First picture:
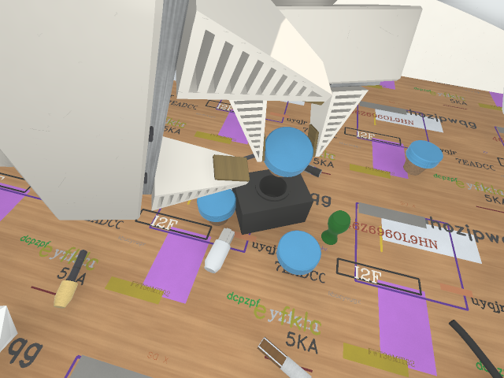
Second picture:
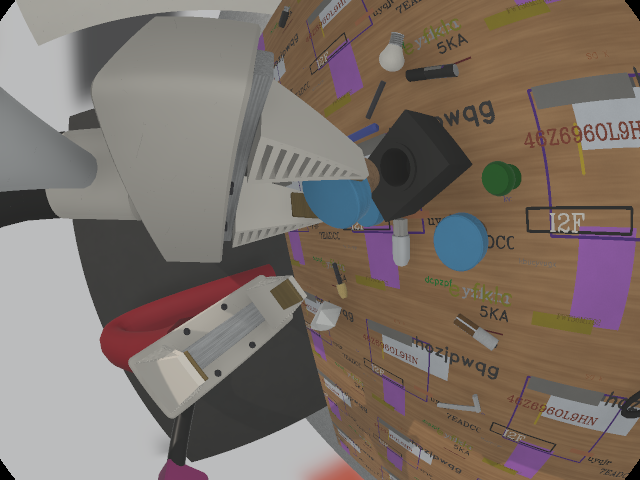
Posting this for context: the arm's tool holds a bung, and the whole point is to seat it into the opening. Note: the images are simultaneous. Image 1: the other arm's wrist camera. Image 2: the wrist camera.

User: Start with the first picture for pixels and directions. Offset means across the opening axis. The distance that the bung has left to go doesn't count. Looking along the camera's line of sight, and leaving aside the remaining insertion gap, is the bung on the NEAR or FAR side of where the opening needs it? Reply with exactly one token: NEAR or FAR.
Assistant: NEAR

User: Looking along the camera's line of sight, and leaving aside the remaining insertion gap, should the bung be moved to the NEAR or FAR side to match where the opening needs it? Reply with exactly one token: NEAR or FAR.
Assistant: FAR

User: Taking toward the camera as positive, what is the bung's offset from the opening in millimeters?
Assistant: 3.3 mm

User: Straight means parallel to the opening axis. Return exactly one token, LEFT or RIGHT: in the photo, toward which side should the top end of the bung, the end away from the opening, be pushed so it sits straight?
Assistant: LEFT

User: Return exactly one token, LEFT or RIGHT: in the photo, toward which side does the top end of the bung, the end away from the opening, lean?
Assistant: RIGHT

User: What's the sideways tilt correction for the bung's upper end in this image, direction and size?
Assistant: Left, 7°

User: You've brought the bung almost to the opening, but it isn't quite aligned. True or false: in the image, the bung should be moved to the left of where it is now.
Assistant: True

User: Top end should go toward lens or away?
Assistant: away

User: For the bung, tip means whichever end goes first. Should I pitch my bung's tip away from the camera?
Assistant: No.

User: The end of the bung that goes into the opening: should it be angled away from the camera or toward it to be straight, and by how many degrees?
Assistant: Toward the camera, 18°
